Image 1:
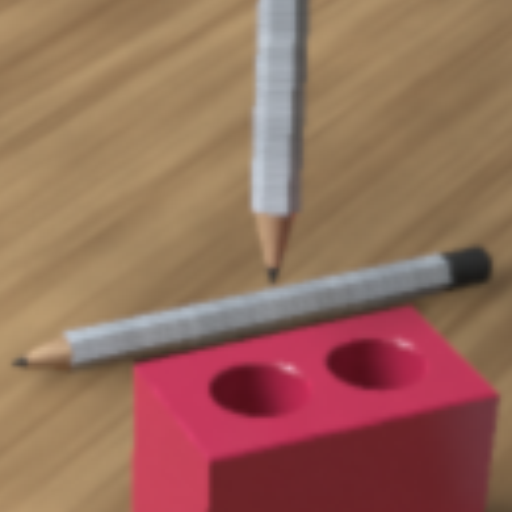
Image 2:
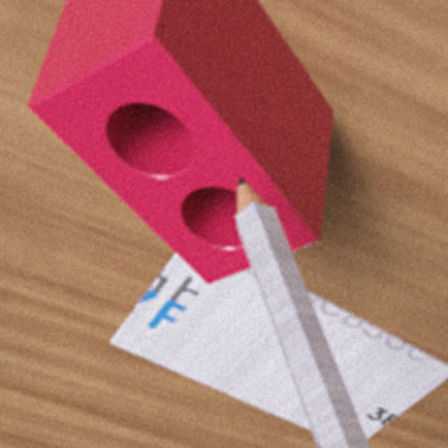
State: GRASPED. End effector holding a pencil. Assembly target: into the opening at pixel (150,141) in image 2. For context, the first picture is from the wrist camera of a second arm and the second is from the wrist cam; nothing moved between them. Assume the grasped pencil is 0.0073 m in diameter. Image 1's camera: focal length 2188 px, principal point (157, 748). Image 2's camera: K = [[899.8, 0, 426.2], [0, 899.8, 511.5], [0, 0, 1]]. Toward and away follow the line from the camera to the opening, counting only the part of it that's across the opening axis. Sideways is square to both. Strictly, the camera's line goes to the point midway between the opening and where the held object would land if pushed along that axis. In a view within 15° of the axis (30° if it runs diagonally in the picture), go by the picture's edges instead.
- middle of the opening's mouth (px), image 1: (260, 389)
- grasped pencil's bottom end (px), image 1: (272, 284)
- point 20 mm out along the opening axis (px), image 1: (266, 267)
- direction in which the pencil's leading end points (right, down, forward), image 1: [-0.02, 0.94, 0.35]
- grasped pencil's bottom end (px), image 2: (240, 179)
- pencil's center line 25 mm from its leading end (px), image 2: (279, 280)
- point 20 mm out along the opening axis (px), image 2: (129, 223)
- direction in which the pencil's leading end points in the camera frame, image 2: [-0.34, -0.81, 0.48]
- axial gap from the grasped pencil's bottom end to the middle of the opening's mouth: 8 mm
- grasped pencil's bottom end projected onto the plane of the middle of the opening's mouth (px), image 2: (246, 146)
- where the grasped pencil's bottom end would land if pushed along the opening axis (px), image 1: (270, 332)

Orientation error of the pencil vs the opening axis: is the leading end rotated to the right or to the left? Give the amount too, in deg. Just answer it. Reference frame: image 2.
left, 19°

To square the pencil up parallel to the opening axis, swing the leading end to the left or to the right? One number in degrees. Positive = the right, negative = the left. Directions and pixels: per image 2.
19

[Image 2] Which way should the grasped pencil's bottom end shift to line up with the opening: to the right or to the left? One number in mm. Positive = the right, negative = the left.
-16

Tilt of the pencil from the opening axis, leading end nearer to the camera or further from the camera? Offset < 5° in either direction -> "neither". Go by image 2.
further

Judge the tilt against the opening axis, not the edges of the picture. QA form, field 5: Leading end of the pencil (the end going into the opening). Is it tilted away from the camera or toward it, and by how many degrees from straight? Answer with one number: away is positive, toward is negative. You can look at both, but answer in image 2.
9°
